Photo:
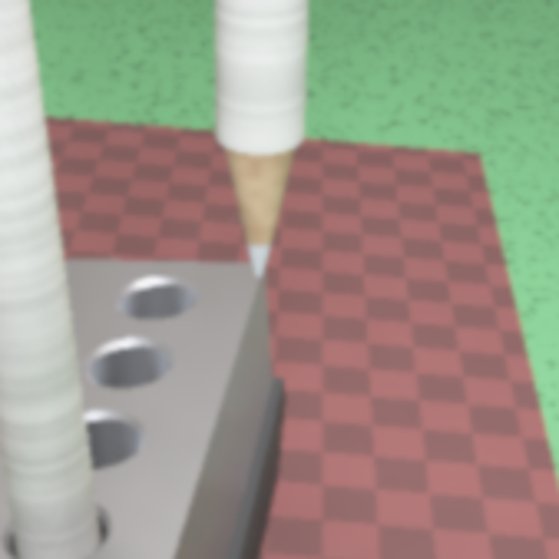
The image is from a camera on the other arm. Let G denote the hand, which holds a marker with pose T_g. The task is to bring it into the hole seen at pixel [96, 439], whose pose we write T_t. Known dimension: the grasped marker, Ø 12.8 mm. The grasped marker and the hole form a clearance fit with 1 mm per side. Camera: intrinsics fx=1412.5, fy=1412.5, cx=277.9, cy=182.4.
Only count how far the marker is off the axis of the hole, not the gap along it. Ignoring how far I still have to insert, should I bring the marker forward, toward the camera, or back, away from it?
I should bring it back.

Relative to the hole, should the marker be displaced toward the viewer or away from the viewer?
Away from the viewer

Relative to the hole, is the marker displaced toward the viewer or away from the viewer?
Toward the viewer

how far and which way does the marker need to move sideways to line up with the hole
28.1 mm left

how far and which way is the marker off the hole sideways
28.1 mm right

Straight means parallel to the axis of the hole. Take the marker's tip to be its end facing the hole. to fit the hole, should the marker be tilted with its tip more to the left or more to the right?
right

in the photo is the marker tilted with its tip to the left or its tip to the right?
left

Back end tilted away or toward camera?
toward

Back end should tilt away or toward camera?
away
